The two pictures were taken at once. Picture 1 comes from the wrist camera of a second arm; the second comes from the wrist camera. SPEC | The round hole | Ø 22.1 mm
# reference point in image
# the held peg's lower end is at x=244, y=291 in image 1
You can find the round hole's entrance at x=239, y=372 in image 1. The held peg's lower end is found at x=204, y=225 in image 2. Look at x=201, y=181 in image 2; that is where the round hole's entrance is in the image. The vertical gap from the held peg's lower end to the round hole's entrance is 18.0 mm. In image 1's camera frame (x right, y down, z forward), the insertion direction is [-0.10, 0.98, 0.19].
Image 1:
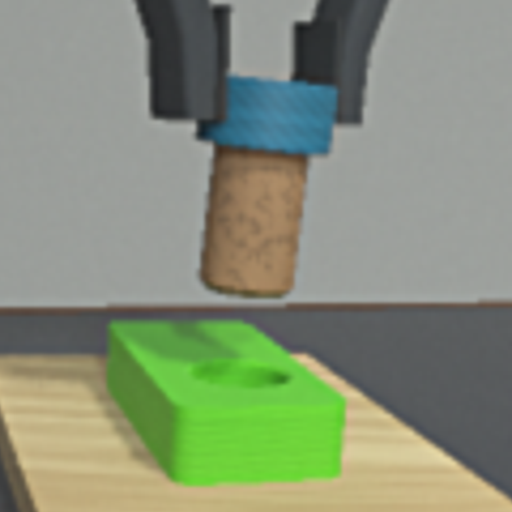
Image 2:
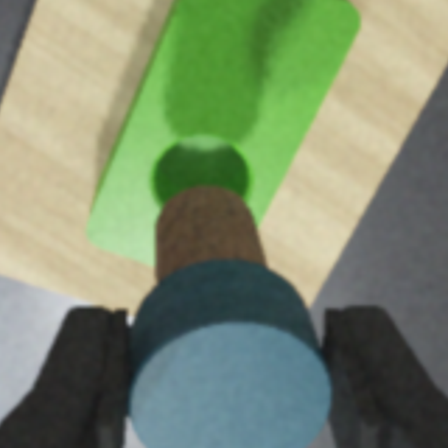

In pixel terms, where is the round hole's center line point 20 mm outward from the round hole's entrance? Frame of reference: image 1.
x=245, y=282

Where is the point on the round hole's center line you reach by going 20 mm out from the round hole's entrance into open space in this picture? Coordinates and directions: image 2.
x=204, y=231

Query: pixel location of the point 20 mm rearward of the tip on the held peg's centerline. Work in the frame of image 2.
x=213, y=289

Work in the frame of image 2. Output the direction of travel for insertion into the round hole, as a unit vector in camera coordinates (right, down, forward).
[0.00, -0.34, 0.94]

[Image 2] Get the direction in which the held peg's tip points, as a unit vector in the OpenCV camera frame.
[-0.05, -0.33, 0.94]

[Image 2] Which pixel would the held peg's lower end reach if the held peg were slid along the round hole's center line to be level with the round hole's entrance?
x=201, y=181

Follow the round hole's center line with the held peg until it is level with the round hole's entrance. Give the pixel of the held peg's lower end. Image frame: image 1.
x=239, y=372

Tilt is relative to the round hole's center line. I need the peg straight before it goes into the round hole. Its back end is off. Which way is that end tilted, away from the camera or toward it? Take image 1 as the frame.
Away from the camera.

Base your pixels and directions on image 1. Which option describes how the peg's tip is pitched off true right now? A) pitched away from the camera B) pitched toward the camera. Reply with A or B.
B
